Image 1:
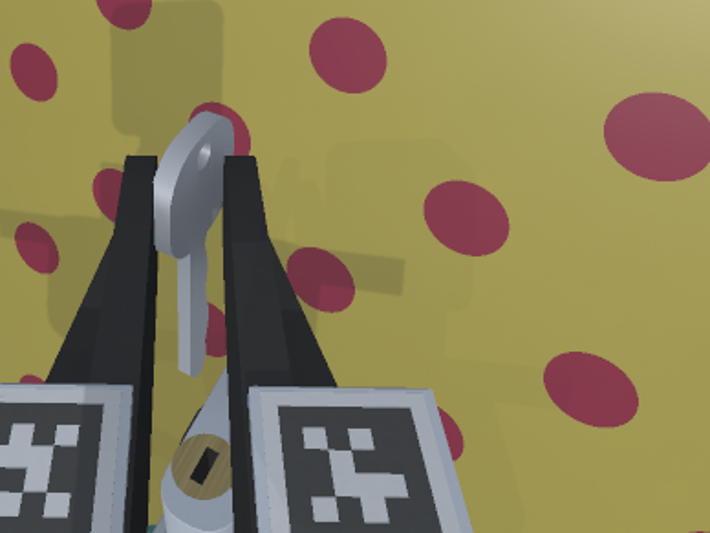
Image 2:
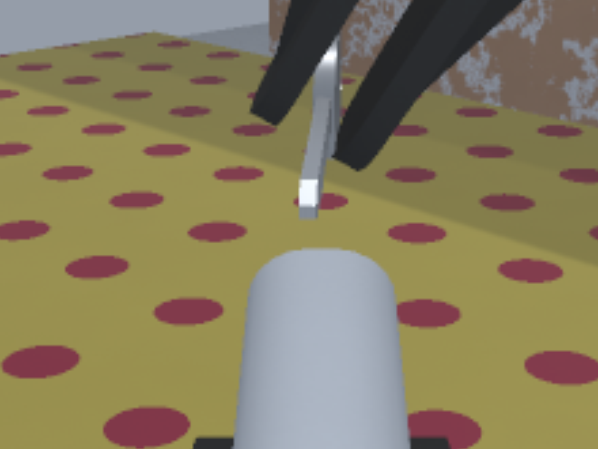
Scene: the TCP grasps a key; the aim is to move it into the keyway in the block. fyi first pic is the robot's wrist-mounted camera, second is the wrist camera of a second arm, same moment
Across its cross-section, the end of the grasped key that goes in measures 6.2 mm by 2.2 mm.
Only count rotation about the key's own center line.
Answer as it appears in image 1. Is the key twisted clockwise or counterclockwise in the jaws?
clockwise
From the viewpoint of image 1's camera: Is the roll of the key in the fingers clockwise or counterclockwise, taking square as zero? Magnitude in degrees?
clockwise, 29 deg
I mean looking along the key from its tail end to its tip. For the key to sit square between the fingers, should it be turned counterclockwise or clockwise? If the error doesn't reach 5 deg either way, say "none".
counterclockwise
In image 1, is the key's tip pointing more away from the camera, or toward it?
away
